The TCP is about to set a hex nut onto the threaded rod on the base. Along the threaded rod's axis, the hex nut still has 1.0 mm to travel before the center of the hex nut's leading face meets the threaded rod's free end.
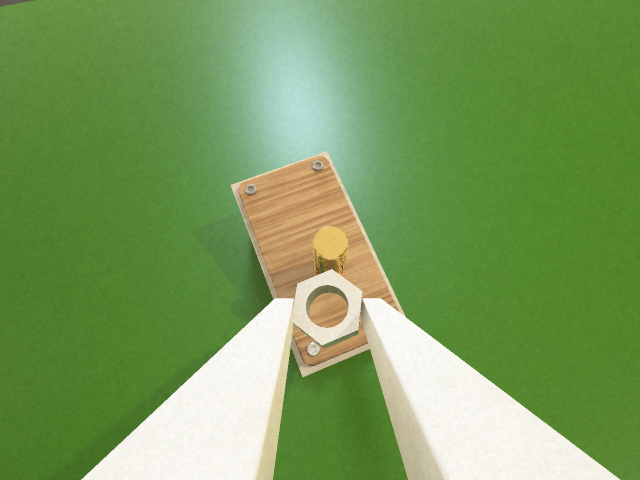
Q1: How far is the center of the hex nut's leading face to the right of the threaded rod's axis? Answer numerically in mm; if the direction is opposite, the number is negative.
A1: -0.8
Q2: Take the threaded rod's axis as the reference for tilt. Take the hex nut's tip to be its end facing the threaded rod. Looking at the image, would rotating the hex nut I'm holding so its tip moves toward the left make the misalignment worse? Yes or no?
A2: No
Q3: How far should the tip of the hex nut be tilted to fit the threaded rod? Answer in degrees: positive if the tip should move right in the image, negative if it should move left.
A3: -5.1°
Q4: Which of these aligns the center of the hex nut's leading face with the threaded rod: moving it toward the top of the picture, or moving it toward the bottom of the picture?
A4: up
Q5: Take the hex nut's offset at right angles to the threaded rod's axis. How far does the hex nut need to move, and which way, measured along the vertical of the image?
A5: 23.4 mm toward the top
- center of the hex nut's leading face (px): [329, 312]
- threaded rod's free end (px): [330, 242]
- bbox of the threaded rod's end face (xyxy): [313, 225, 348, 258]
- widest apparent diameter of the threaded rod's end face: 35 px
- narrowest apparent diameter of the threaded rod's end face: 33 px
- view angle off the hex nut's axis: 10.5°
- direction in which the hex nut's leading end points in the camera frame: [0.08, 0.34, 0.94]
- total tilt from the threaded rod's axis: 5.1°
